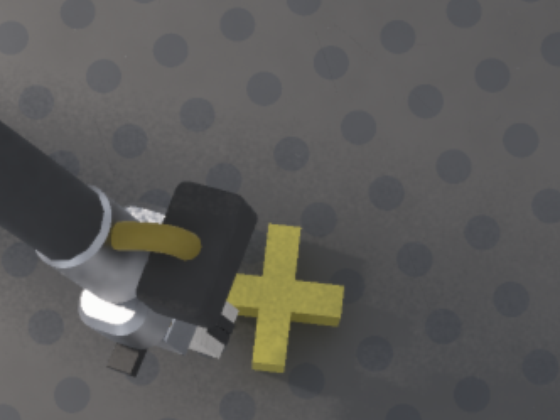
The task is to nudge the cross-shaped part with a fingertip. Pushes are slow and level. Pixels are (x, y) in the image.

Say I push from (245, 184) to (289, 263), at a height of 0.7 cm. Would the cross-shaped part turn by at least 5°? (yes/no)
yes
